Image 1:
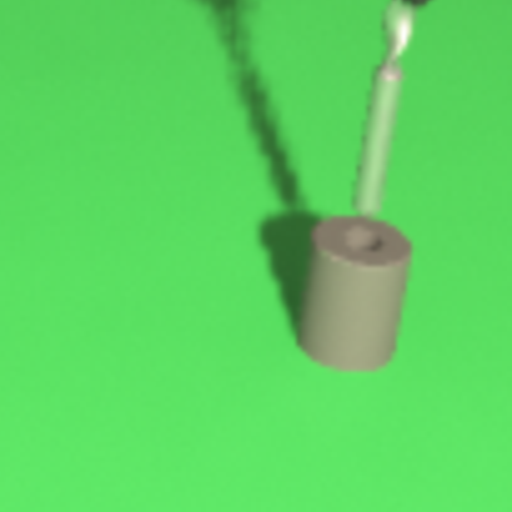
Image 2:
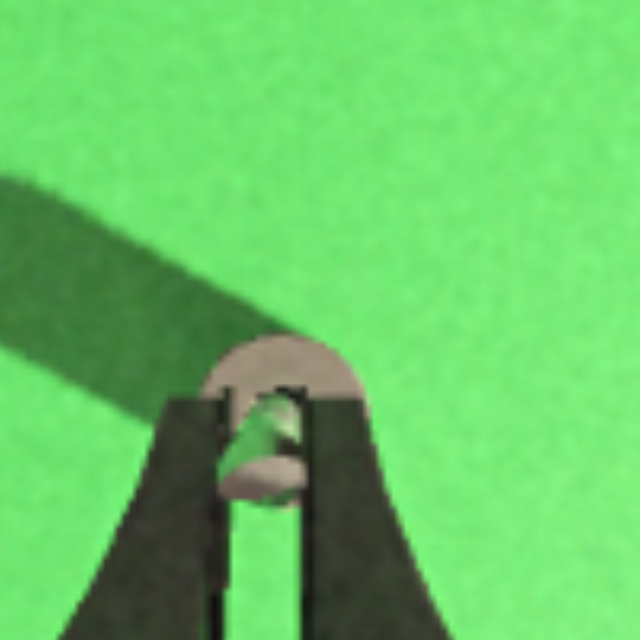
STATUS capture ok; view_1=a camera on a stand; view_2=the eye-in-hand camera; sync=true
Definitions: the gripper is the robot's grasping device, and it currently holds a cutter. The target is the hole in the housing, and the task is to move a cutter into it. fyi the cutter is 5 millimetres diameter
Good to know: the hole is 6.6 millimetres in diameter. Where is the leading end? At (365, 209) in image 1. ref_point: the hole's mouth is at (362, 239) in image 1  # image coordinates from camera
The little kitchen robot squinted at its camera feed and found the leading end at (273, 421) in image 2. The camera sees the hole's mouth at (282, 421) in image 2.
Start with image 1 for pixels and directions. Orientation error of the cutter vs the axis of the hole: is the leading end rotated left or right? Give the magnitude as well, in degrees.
0°

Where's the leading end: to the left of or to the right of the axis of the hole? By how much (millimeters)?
0.4 mm left

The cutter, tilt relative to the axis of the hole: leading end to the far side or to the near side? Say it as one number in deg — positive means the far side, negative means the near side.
0

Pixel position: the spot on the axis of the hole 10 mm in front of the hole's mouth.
(371, 187)

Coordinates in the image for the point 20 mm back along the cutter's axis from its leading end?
(383, 103)

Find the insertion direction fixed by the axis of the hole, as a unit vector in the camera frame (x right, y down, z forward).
[-0.11, 0.93, 0.35]

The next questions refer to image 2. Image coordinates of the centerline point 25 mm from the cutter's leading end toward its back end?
(269, 439)

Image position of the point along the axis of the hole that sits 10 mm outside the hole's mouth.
(281, 427)

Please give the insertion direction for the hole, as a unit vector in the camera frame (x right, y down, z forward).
[0.00, -0.10, 1.00]

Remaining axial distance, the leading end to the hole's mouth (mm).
5.4 mm

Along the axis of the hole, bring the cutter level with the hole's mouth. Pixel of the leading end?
(274, 418)

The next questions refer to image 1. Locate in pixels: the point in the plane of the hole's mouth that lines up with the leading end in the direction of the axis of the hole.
(360, 237)
